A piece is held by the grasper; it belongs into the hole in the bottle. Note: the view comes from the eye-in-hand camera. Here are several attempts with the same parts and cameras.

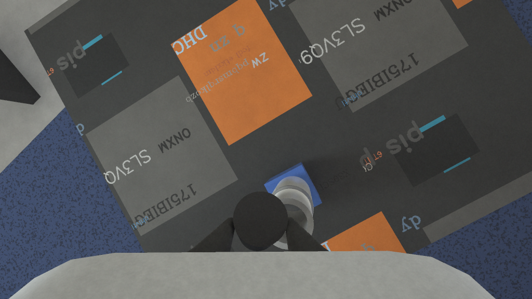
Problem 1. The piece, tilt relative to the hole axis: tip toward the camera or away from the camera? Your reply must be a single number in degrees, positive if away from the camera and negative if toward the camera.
+26
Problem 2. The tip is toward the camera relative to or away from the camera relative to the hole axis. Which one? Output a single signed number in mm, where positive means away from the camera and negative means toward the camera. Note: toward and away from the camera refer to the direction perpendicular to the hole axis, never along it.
+6.7
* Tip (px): (257, 231)
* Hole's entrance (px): (287, 223)

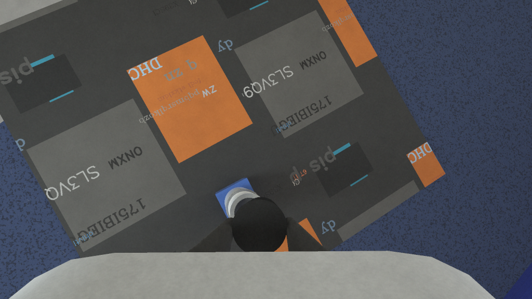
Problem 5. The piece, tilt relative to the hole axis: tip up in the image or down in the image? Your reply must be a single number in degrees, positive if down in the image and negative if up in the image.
0
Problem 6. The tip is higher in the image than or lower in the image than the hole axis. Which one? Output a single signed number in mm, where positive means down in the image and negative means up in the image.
-5.2
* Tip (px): (261, 215)
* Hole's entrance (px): (249, 212)

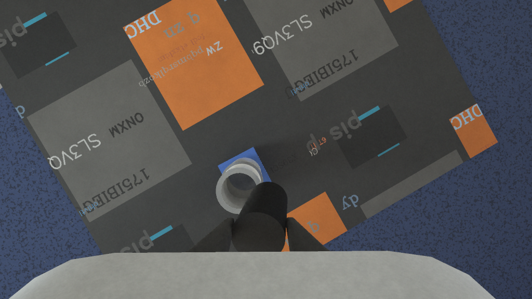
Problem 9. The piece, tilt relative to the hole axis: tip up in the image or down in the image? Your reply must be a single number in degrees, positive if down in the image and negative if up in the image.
-15
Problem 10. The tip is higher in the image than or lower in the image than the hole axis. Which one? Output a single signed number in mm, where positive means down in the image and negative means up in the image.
+0.8
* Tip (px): (268, 199)
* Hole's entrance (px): (239, 190)

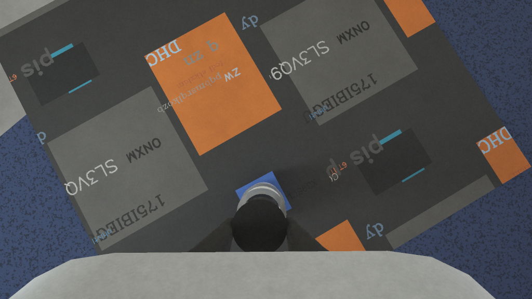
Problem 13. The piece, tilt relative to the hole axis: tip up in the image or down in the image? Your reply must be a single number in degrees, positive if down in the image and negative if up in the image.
0
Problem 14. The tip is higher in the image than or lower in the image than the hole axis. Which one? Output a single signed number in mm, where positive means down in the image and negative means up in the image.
0.0
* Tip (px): (261, 215)
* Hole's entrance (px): (261, 213)

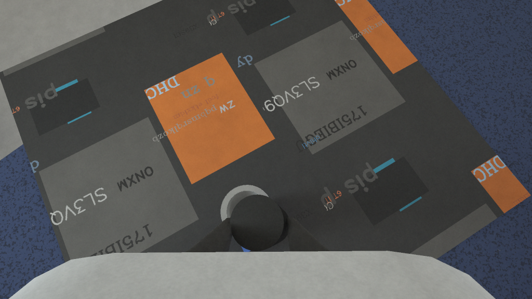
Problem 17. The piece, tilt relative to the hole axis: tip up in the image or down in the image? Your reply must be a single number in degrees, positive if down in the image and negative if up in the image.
-1
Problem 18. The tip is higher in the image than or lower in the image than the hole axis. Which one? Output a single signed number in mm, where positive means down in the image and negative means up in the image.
+7.5
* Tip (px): (271, 224)
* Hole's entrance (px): (246, 210)

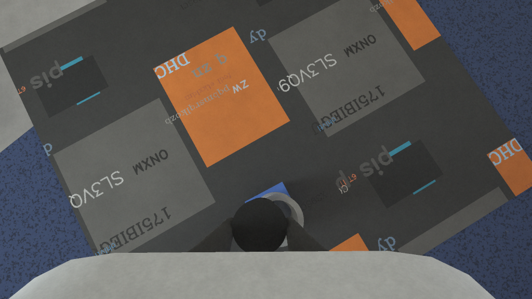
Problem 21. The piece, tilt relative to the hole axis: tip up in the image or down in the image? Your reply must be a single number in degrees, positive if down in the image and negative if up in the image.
-3
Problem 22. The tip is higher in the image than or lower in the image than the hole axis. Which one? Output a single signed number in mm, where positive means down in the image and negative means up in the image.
-2.5
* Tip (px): (261, 216)
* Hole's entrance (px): (278, 220)

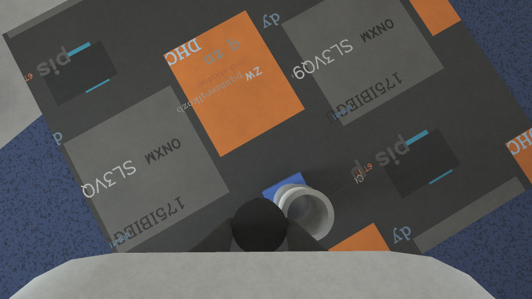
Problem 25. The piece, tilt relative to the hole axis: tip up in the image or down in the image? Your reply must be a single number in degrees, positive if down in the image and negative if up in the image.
0
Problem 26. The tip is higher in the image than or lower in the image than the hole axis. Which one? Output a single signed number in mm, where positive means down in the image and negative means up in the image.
+0.6
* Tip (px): (261, 216)
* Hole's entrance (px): (307, 215)

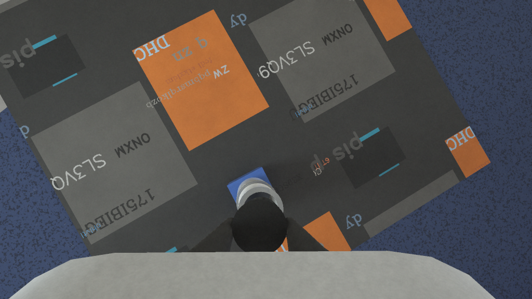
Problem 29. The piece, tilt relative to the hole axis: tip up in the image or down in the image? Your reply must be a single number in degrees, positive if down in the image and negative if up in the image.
+2
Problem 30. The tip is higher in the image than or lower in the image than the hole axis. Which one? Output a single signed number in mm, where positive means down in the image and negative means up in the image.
-0.6
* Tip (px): (261, 215)
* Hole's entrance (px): (260, 209)
